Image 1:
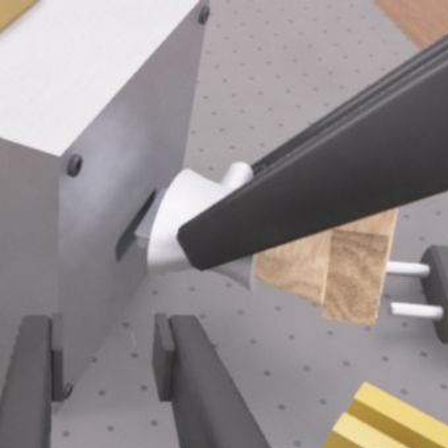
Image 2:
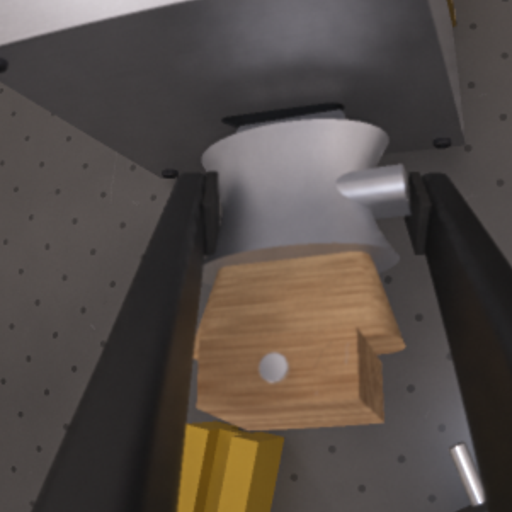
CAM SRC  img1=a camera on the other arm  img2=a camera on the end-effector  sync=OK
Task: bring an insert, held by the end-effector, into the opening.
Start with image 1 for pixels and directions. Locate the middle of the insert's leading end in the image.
[149, 218]

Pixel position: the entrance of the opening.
[135, 227]

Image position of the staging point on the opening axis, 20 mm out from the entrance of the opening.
[201, 249]

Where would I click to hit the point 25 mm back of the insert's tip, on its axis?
[236, 229]

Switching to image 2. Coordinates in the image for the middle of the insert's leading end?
[292, 125]

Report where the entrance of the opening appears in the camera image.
[285, 117]

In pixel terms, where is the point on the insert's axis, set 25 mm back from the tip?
[294, 227]

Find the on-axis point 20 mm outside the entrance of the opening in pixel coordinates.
[286, 203]

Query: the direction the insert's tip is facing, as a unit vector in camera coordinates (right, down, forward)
[0.00, -0.88, 0.47]

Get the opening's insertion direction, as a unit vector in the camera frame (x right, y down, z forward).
[0.00, -0.96, 0.28]

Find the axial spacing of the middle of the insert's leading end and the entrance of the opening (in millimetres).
3.0

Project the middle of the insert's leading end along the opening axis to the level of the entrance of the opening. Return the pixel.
[292, 112]

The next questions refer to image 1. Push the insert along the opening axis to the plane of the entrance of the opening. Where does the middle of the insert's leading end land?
[140, 215]

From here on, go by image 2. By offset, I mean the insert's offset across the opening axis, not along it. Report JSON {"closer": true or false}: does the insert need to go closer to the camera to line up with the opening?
{"closer": false}

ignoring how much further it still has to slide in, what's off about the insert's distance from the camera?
it's too close

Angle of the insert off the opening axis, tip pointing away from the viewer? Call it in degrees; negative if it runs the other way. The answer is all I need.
12

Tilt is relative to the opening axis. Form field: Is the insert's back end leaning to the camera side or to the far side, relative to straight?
The back end leans 12° to the camera side.

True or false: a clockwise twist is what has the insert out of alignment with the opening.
True

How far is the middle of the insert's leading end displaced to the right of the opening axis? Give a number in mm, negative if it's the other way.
1.7

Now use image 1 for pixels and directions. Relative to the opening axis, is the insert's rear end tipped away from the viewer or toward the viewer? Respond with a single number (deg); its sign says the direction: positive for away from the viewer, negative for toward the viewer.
-5

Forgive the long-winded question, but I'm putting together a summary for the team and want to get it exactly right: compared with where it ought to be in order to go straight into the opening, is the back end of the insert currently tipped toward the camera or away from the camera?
Toward
